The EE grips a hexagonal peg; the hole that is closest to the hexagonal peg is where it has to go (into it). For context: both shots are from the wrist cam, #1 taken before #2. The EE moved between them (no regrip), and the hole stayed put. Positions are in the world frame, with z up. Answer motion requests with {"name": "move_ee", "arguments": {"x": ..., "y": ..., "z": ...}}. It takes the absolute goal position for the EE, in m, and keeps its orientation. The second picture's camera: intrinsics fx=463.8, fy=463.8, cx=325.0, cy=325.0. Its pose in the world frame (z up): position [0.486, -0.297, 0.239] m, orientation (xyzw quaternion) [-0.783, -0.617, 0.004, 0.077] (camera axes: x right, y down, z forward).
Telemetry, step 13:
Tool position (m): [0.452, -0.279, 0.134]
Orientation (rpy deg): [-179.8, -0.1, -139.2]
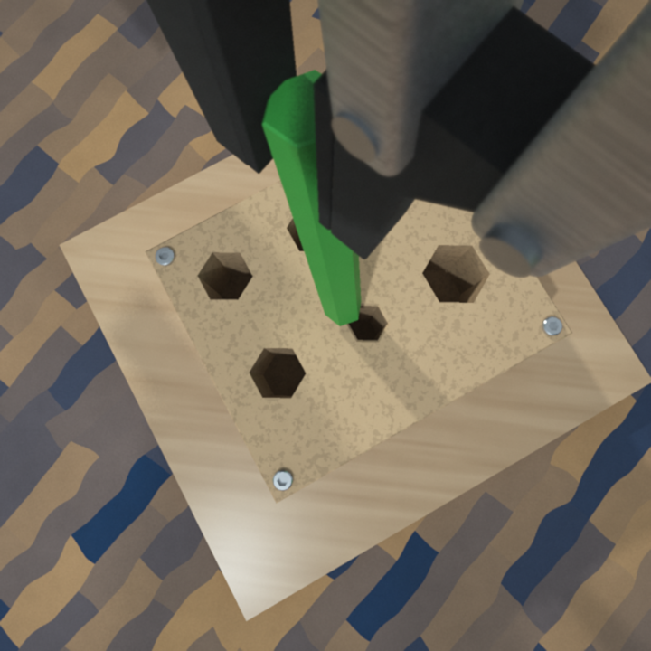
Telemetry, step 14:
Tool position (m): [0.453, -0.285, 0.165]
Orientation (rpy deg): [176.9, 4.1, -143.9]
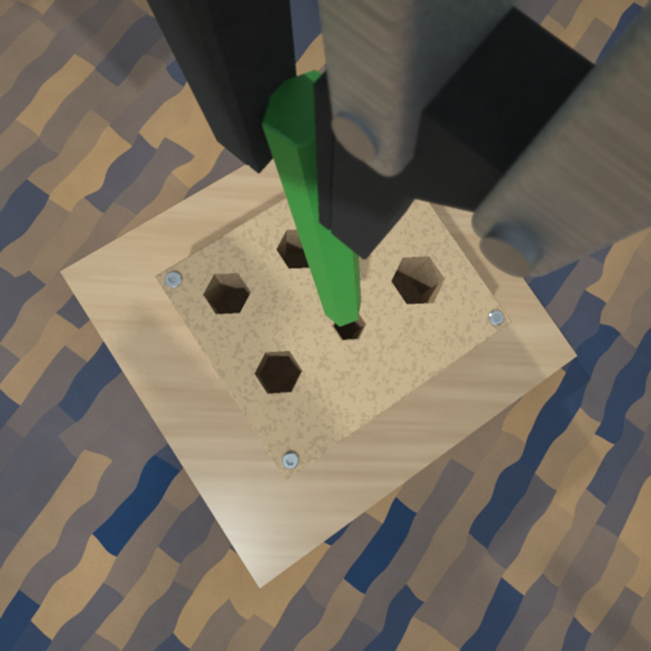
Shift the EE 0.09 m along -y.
{"name": "move_ee", "arguments": {"x": 0.453, "y": -0.375, "z": 0.165}}
